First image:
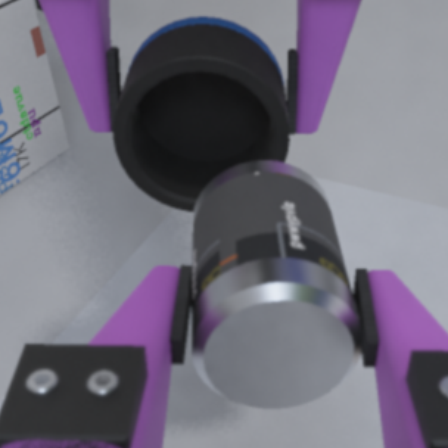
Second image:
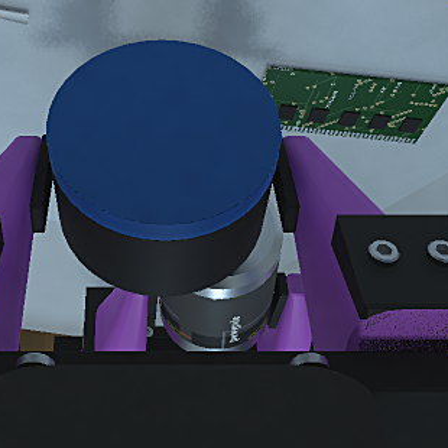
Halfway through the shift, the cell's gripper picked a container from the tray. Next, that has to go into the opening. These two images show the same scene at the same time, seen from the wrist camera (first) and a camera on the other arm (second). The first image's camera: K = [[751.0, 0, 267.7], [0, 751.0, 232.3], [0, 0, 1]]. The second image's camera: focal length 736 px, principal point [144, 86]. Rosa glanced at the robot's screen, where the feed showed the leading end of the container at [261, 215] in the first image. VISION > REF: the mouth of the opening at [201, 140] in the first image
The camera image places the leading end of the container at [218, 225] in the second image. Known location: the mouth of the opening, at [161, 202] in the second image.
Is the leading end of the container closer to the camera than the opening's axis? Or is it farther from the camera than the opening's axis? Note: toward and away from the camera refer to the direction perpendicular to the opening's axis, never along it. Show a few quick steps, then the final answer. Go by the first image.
The first image: leading end at [261, 215], opening at [201, 140]
The second image: leading end at [218, 225], opening at [161, 202]
Let g be the gap along the axis, d the offset away from the first image's camera, and s the offset to the right in the first image
s ≈ 14.0 mm
In the first image it looks 15.1 mm out along the axis: 0.48 g + 0.88 d - 0.07 s = 15.1
In the second image it looks 4.9 mm out along the axis: 0.54 g - 0.84 d - 0.05 s = 4.9
Solving: g = 21.0 mm, d = 6.8 mm
Answer: Farther
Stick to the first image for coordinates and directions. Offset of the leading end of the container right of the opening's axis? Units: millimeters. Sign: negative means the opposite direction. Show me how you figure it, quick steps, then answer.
Leading end at [261, 215], opening at [201, 140]
Gap along the axis ≈ 21.1 mm
Pushed straight in, it lands at [259, 167]
Its miss has a component of 58.3 px right
Scale that way ≈ 4.15 px/mm
Offset = 58.3 / 4.15 = 14.0 mm
Answer: +14.0
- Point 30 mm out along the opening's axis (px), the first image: [195, 210]
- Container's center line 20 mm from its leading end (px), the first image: [268, 271]
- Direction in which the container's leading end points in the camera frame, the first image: [-0.08, -0.58, 0.81]
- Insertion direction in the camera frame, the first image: [-0.03, -0.58, 0.81]
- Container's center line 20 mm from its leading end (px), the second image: [216, 266]
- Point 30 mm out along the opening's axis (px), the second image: [159, 271]
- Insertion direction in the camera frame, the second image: [0.00, -0.66, -0.75]
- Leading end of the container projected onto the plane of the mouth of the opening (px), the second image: [226, 173]
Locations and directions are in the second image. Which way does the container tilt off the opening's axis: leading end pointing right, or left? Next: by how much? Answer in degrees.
3° left
